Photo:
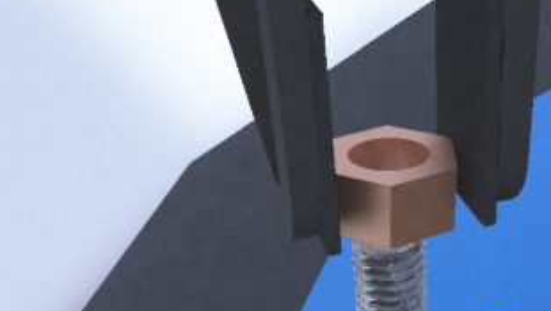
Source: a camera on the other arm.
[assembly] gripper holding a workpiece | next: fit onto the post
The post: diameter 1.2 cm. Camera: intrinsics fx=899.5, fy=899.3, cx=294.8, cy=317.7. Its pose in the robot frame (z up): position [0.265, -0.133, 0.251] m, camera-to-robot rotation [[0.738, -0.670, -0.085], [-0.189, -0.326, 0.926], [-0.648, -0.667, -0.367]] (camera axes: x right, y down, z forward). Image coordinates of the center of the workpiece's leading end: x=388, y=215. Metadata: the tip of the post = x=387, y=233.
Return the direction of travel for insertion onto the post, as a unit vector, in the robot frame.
[-0.52, 0.23, -0.82]
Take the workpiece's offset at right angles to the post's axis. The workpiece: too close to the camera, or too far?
Too close
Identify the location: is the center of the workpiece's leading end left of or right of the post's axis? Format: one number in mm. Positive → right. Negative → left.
0
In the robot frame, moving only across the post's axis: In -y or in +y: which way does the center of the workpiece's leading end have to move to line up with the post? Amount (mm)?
2 mm +y
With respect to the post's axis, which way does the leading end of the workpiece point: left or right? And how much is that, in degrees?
3° left
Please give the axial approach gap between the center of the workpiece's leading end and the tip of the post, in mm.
4
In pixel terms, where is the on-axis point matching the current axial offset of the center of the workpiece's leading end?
x=386, y=209
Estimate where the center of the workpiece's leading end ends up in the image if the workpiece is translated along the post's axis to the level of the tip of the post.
x=389, y=239
